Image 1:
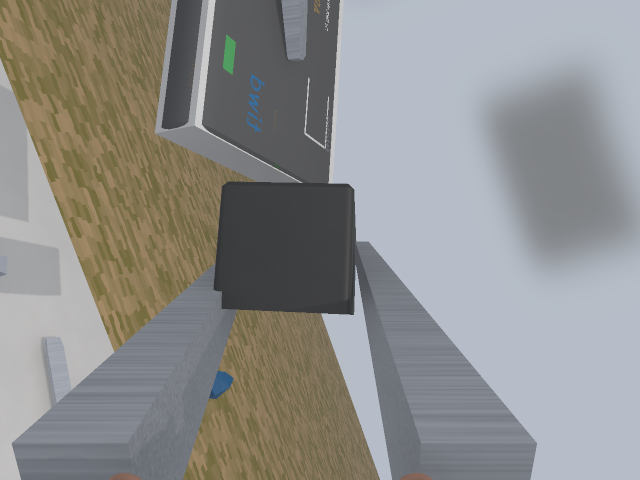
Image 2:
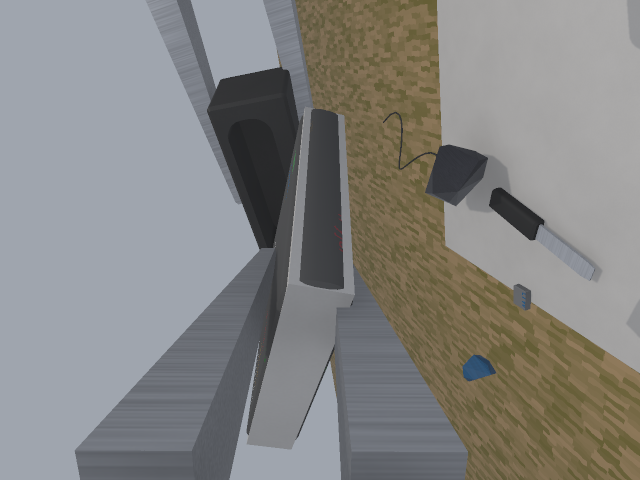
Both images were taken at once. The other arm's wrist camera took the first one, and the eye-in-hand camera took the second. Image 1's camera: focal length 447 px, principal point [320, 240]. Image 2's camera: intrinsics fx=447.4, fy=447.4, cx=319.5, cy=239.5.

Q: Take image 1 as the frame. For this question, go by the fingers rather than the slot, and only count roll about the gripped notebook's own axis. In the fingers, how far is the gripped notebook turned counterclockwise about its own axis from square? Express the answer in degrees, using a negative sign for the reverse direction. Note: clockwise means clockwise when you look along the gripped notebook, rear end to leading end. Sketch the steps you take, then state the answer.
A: Across its leading end, its midline runs from [242, 174] to [277, 170]
Square in the fingers, that would run from [239, 173] to [279, 171]
So it's rolled about 12° clockwise
Answer: -12

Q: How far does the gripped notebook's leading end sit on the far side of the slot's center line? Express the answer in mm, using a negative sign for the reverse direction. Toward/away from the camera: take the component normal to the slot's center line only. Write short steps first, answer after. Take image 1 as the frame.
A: Image 1: leading end at [259, 172], slot at [314, 221]
Image 2: leading end at [304, 193], slot at [270, 198]
Let g be the gap along the axis, d the offset away from image 1's camera, and s the offset to the right in image 1
s ≈ -20.6 mm
In image 1 it looks 16.2 mm out along the axis: 0.98 g - 0.2 d - 0.01 s = 16.2
In image 2 it looks -4.5 mm out along the axis: 0.58 g + 0.69 d + 0.43 s = -4.5
Solving: g = 15.0 mm, d = -6.3 mm
Answer: -6.3

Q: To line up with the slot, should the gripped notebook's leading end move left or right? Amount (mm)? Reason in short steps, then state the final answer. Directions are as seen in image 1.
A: Leading end at [259, 172], slot at [314, 221]
Gap along the axis ≈ 15.0 mm
Pushed straight in, it lands at [256, 213]
Its miss has a component of 58.1 px left
Scale that way ≈ 2.82 px/mm
Offset = 58.1 / 2.82 = 20.6 mm
Answer: 20.6 mm right

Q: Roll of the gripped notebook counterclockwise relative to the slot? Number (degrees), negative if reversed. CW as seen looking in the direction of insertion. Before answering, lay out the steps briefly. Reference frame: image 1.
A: Across its leading end, its midline runs from [242, 174] to [277, 170]
Matched to the slot, that would run from [238, 171] to [281, 173]
So it's rolled about 24° clockwise
Answer: -24

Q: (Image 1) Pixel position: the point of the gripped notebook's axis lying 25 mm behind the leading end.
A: [265, 105]

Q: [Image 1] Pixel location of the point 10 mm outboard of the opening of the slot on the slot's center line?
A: [315, 194]

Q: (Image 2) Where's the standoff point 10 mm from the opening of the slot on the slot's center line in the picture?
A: [269, 211]

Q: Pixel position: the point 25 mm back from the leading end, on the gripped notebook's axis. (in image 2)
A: [301, 229]

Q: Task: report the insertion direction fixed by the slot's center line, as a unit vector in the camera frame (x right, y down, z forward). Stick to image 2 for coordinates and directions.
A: [0.00, -0.65, 0.76]

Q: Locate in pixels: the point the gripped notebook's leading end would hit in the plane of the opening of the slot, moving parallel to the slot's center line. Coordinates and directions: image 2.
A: [305, 175]

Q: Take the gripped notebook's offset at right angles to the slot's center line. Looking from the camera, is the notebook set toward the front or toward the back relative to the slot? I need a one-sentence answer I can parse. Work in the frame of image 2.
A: It is set toward the front.

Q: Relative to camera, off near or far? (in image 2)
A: Near
